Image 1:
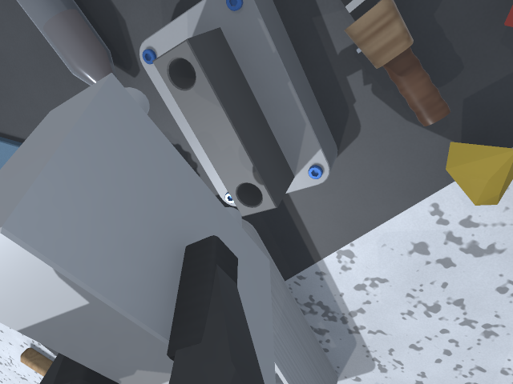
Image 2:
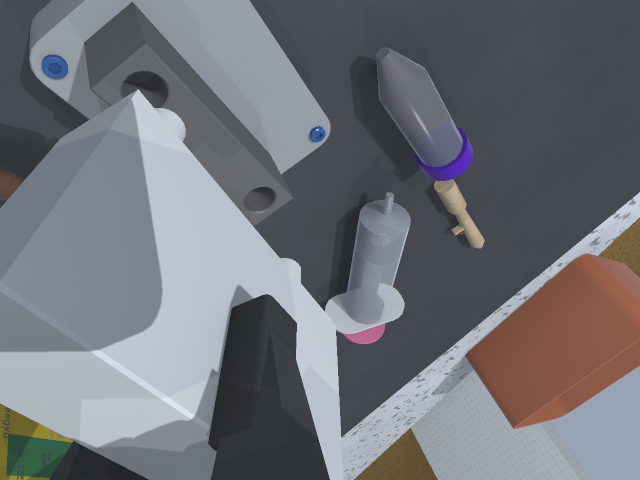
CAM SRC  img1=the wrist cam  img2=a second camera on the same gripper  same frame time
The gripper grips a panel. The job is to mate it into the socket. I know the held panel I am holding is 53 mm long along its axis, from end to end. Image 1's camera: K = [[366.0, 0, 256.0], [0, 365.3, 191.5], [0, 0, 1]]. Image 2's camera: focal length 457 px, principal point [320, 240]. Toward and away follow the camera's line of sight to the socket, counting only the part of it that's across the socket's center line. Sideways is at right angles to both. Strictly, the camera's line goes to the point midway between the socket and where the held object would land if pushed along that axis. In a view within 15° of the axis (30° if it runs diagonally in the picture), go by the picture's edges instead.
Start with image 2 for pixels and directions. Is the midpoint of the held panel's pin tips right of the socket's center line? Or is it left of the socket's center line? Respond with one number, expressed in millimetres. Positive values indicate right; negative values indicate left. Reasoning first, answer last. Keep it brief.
Leading end at [232, 206], socket at [211, 155]
Gap along the axis ≈ 19.0 mm
Pushed straight in, it lands at [211, 155]
Its miss has a component of 0.3 px right
Scale that way ≈ 4.19 px/mm
Offset = 0.3 / 4.19 = 0.1 mm
So: 0.1

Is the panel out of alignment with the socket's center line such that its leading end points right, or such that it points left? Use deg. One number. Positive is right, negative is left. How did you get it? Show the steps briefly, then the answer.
Leading end at [232, 206]
50 mm back along its center line: [182, 430]
If it were straight, that would be at [318, 425]
The difference has a component of 123.7 px left
At about 7.33 px/mm, that's 123.7 / 7.33 = 16.9 mm
Its back end leans asin(16.9 / 50) = 20° that way, so its leading end points right
So: 20

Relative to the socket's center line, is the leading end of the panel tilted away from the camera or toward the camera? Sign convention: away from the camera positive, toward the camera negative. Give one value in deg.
11

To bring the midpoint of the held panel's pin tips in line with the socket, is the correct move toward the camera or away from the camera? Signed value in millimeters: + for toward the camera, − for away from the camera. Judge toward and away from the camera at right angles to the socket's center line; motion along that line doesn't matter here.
0.0

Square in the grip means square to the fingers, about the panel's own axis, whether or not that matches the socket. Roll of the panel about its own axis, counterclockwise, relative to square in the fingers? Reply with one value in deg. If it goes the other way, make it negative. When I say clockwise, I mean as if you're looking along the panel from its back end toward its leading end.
0

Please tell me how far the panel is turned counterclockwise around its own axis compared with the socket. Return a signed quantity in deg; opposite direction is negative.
-1

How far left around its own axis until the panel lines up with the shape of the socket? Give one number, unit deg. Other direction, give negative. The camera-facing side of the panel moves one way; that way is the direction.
1
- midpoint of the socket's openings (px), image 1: [217, 138]
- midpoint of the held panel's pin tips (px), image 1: [186, 165]
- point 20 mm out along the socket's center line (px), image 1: [185, 167]
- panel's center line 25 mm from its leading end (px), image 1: [171, 234]
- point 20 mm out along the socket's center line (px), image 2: [232, 209]
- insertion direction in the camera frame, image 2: [-0.37, -0.70, 0.61]
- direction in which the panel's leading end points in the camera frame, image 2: [-0.01, -0.65, 0.76]
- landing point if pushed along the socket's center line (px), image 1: [217, 138]

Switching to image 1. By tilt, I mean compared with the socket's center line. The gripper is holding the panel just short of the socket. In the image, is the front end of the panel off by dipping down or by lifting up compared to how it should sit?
up

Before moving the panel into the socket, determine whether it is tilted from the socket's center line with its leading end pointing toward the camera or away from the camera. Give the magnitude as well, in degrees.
10° away

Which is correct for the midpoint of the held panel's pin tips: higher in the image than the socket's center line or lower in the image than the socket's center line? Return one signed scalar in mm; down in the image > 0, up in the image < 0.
-0.1
